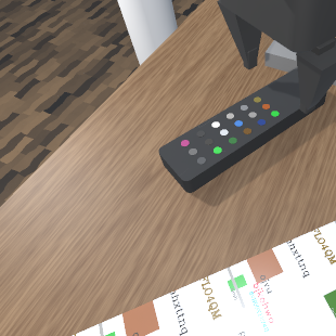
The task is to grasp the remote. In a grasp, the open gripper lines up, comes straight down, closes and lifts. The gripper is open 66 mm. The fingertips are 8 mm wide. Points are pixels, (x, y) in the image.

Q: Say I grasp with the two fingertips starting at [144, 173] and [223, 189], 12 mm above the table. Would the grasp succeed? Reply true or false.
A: false
